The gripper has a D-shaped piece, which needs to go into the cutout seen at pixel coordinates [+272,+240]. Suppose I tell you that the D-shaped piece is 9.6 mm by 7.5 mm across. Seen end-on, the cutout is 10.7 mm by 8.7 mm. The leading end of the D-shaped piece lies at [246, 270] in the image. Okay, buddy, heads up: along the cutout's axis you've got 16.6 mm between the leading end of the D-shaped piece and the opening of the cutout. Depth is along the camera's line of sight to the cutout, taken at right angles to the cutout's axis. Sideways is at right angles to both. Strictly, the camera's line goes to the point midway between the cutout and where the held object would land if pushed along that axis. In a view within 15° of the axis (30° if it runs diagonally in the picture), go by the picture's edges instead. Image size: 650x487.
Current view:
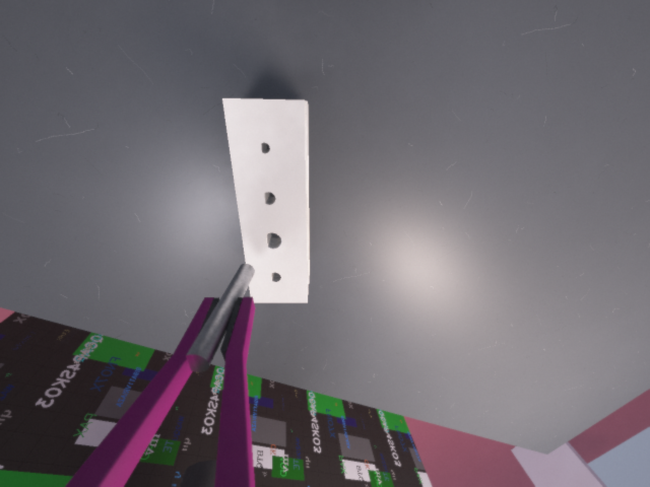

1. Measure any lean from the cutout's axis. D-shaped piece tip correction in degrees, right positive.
-2.9
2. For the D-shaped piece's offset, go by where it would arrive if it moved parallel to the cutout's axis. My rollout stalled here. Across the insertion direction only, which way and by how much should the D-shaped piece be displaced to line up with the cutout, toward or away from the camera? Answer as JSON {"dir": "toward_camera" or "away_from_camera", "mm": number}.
{"dir": "toward_camera", "mm": 15}
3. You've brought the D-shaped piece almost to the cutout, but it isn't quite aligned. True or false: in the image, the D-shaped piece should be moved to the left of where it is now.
False
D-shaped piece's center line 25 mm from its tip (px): [231, 298]
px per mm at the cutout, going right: 1.7
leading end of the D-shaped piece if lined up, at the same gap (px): [267, 254]
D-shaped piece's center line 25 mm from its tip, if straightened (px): [234, 298]
